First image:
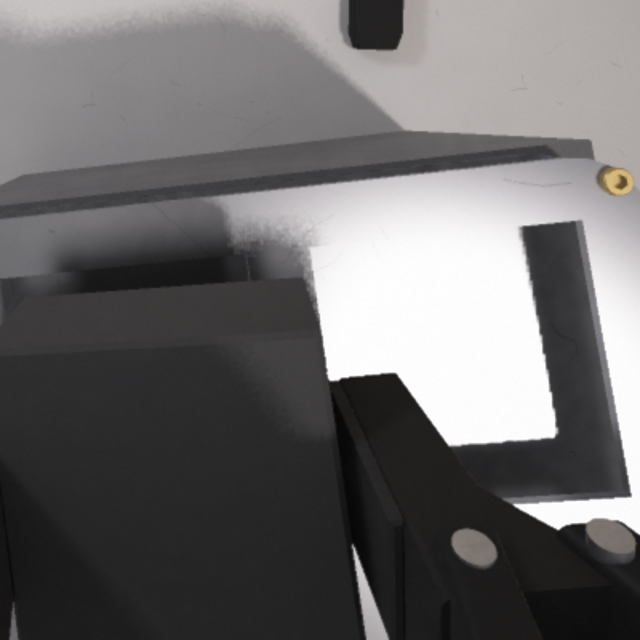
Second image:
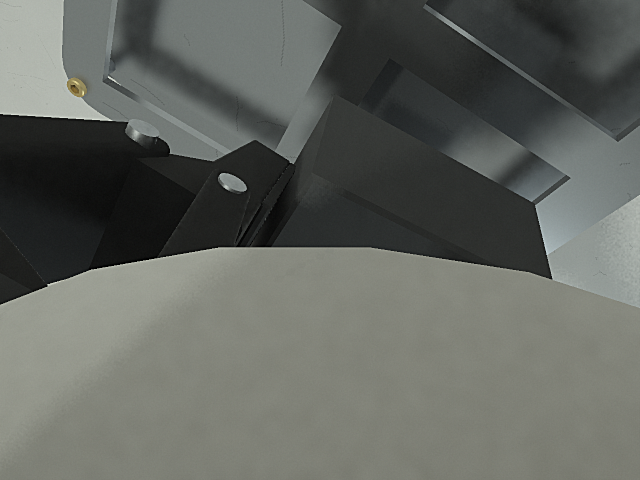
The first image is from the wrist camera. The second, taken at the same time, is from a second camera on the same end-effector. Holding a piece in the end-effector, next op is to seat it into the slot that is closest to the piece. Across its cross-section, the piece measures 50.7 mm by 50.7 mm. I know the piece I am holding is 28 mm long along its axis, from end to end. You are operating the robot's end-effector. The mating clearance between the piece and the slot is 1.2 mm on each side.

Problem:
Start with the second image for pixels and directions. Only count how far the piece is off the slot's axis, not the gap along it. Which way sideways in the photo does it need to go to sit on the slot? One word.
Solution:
right
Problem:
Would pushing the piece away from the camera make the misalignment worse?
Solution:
No
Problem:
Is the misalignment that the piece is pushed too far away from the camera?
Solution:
No
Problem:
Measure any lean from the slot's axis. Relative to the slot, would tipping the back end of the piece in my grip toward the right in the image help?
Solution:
No
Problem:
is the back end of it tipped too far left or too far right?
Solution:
right
